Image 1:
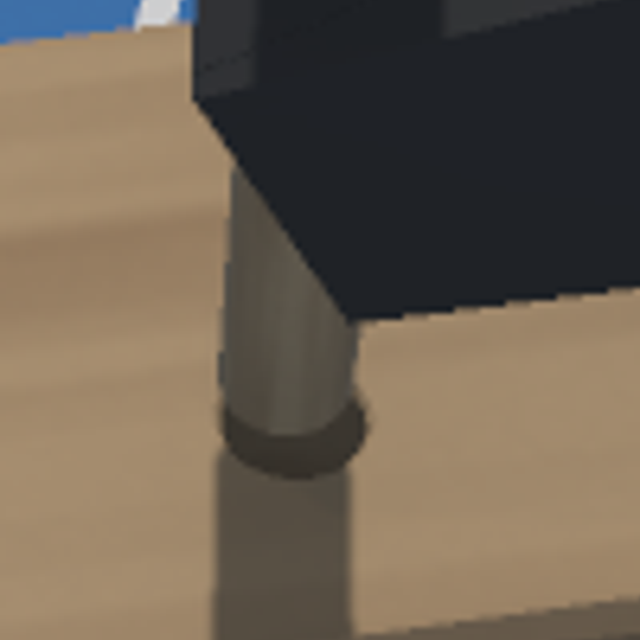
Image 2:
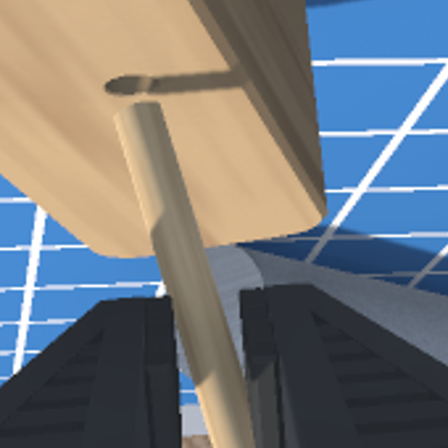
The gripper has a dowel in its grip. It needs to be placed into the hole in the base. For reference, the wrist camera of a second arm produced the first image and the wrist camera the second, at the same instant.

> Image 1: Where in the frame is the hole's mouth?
[293, 419]

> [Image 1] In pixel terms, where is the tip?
[285, 376]

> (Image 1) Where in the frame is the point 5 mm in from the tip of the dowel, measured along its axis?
[293, 300]

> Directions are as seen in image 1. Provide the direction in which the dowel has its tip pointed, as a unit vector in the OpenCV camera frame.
[0.03, 0.43, 0.90]

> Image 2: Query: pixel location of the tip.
[137, 111]

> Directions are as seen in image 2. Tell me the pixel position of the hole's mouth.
[132, 86]

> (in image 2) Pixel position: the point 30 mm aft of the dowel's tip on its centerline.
[226, 403]

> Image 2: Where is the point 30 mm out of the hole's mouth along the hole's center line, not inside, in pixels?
[154, 387]

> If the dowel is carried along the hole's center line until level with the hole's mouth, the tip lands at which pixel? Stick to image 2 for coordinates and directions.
[135, 87]

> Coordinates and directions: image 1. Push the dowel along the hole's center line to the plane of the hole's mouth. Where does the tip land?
[280, 424]

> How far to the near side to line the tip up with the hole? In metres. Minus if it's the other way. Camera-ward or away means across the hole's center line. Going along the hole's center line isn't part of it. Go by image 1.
-0.0003

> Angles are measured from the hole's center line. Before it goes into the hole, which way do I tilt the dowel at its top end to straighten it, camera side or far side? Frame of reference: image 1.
Far side

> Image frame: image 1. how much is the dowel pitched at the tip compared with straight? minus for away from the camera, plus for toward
-12°

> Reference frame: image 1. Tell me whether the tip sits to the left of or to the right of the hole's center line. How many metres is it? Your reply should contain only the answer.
Left, 0.0004 m

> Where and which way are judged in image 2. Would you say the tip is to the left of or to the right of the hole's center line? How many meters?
Right, 0.0003 m

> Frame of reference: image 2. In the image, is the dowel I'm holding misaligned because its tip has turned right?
No
